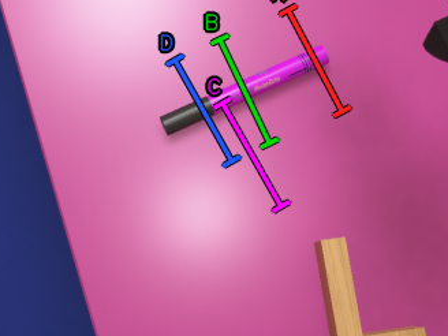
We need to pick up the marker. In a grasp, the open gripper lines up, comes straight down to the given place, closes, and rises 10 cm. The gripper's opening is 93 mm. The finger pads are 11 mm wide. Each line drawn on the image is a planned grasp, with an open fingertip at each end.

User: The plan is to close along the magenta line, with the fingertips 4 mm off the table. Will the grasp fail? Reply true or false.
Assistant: true
